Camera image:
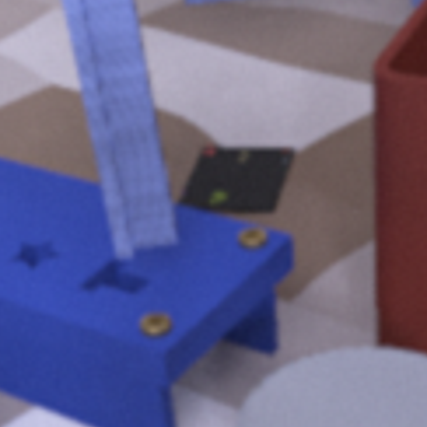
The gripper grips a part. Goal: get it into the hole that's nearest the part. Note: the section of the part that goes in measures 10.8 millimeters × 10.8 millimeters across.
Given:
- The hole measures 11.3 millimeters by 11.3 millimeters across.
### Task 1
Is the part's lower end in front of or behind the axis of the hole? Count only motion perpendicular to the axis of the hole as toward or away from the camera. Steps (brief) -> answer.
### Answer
Tip at (148, 240), hole at (119, 280)
Gap along the axis ≈ 9.4 mm
Pushed straight in, it lands at (153, 283)
Its miss has a component of 7.8 px toward the viewer
Scale that way ≈ 2.89 px/mm
Offset = 7.8 / 2.89 = 2.7 mm
Answer: In front
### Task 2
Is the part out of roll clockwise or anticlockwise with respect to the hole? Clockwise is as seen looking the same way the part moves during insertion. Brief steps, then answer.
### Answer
Across its tip, its midline runs from (119, 244) to (177, 236)
Matched to the hole, that would run from (125, 235) to (171, 244)
So it's rolled about 34° anticlockwise
Answer: Anticlockwise
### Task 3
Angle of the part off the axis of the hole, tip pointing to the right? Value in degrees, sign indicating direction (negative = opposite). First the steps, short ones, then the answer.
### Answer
Tip at (148, 240)
30 mm back along its center line: (117, 87)
If it were straight, that would be at (128, 90)
The difference has a component of 10.3 px to the left
At about 5.87 px/mm, that's 10.3 / 5.87 = 1.8 mm
Its top leans asin(1.8 / 30) = 3° that way, so its tip points to the right
Answer: +3
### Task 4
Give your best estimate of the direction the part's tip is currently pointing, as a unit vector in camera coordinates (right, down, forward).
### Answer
[0.18, 0.85, 0.50]
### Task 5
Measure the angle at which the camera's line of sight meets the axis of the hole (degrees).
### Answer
57°
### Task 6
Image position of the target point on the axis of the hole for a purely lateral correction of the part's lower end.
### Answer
(112, 237)
